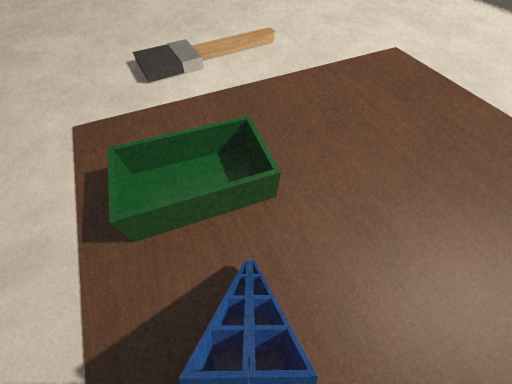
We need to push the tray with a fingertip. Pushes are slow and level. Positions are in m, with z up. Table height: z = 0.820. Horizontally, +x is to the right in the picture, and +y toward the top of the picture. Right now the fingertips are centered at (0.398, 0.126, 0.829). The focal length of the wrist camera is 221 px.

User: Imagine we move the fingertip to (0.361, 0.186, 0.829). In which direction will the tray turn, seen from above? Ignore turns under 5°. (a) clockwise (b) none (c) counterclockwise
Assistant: b

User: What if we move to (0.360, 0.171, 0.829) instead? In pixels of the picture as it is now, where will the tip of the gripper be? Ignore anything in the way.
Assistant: (199, 204)

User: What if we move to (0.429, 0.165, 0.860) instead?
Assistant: (300, 190)
